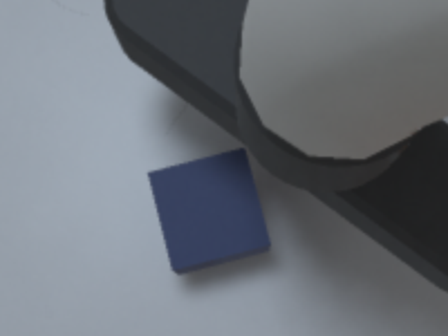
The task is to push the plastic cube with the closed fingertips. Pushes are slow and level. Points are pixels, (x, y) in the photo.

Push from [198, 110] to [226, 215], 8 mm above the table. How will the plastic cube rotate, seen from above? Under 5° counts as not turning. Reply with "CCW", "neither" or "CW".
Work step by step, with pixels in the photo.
In the photo, it goes mostly down.
The center of mass is at [210, 213].
The push's line passes right of the center of mass.
Pushing down, right of the center of mass, turns it clockwise.
Answer: CW
